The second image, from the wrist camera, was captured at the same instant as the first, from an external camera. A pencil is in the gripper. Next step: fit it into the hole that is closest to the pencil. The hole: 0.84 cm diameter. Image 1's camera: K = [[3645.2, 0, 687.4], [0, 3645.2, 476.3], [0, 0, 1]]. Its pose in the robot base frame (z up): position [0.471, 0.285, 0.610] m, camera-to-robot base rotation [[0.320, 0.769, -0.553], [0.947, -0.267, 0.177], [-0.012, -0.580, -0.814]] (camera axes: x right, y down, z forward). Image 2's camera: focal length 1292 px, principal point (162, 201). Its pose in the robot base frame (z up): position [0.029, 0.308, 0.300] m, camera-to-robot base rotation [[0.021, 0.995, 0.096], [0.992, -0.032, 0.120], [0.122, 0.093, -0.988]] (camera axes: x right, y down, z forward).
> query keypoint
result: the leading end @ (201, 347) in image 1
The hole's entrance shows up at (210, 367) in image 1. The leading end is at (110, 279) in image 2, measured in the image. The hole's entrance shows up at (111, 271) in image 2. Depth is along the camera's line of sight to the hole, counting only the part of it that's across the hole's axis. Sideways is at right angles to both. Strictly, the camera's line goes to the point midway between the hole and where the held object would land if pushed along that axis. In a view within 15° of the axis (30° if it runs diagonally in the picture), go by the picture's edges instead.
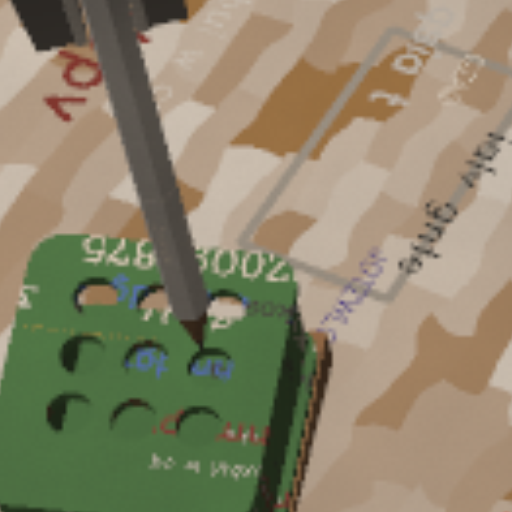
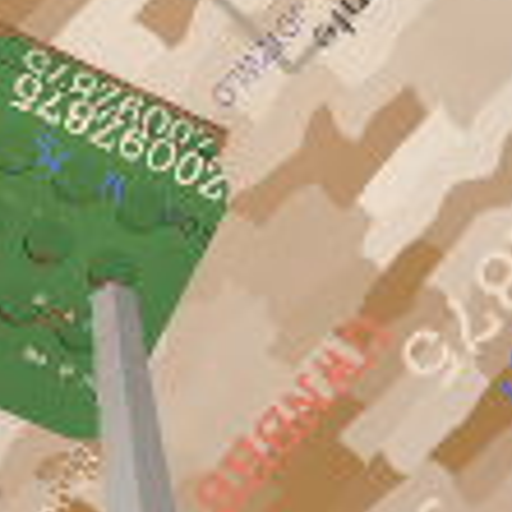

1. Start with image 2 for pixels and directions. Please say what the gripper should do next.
Swing the pencil's back end 3° away from the camera, pivoting on its leading end. Shift the pencil 0.8 mm away from the camera. Then slide it straight in.
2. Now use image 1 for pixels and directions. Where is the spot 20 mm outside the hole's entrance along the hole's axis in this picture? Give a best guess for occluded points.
(192, 317)
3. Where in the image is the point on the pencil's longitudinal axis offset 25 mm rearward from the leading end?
(180, 274)
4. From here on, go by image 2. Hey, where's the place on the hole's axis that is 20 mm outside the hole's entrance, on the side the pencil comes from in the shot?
(112, 311)
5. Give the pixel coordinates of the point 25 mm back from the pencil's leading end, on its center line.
(115, 324)
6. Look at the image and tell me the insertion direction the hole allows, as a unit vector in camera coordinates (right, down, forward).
[-0.04, -0.26, 0.96]
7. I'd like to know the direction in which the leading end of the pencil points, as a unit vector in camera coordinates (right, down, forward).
[-0.07, -0.20, 0.98]
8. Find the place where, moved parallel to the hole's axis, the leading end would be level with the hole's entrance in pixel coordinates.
(110, 266)
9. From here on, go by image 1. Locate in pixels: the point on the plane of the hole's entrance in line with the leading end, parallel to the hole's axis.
(207, 364)
